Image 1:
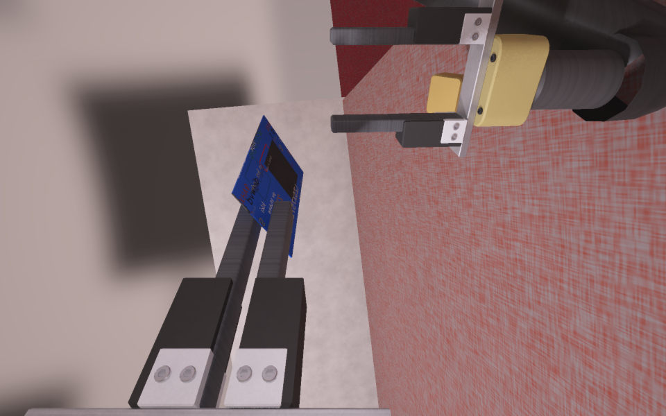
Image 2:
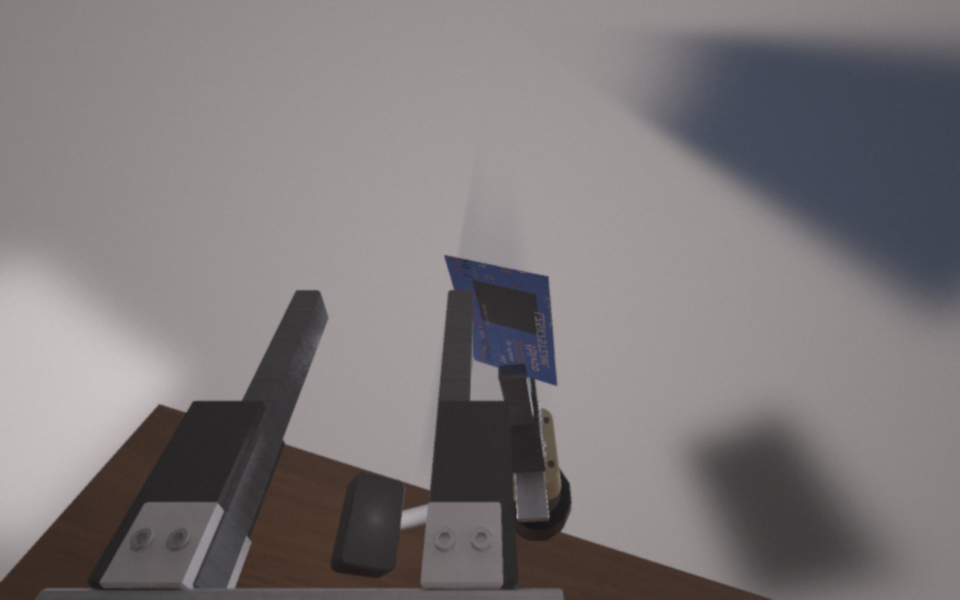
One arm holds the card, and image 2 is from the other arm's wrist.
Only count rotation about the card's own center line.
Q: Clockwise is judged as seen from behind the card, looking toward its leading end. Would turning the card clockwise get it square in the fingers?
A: Yes

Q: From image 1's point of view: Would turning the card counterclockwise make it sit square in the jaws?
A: No

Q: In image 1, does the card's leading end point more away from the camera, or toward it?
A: Away
